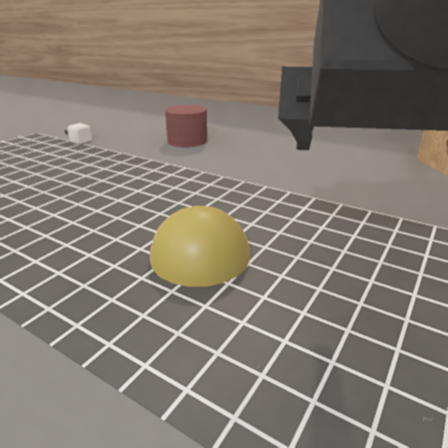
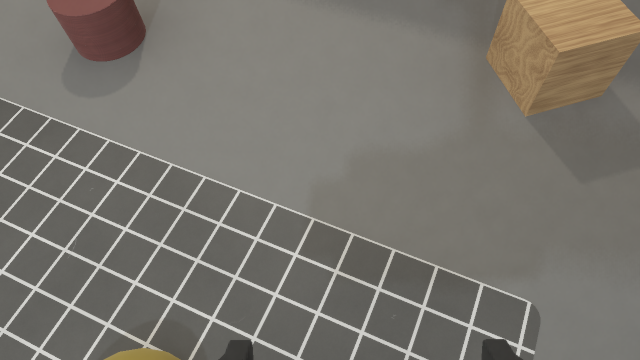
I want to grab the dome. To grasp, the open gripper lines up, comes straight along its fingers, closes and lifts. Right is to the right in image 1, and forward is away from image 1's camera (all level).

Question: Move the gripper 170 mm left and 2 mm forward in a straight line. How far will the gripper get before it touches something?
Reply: All the way
